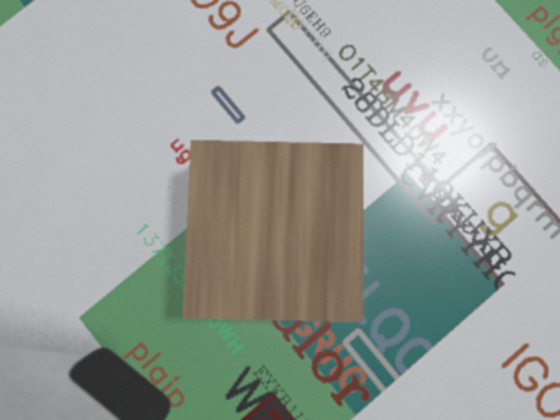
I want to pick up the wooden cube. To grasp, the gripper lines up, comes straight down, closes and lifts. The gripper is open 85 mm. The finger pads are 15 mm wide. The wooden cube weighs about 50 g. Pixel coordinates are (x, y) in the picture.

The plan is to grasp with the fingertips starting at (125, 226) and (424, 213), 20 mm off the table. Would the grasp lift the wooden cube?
Yes
